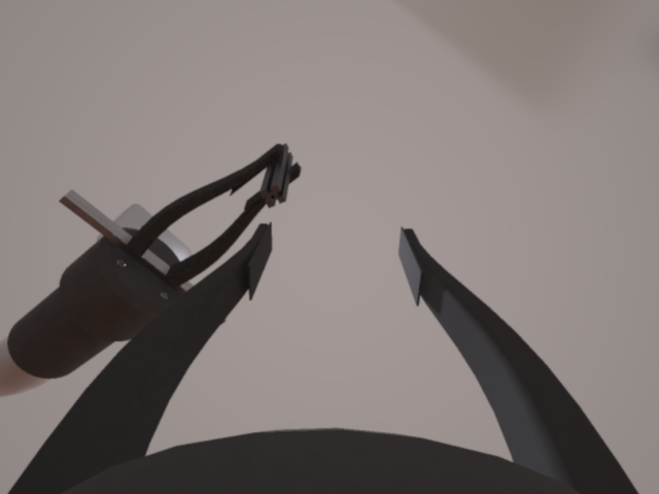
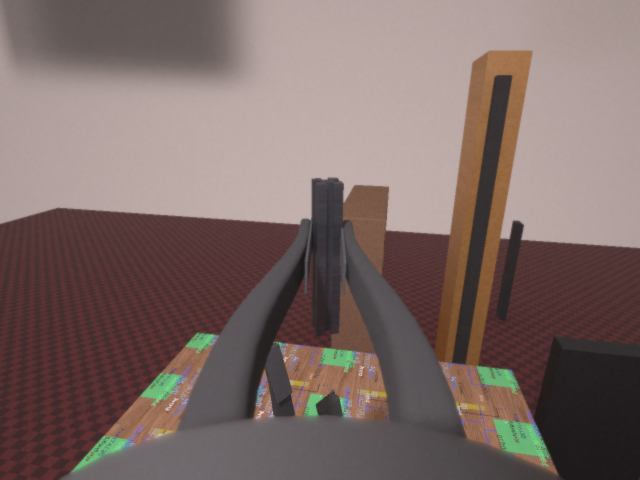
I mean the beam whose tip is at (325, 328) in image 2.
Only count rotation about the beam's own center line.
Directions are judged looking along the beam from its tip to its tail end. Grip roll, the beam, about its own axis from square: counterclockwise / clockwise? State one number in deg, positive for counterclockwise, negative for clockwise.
-15

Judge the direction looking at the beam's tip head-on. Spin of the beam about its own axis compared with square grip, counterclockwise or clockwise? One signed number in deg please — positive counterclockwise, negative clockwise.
-15

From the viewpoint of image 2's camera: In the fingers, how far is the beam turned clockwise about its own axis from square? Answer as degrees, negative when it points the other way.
-15
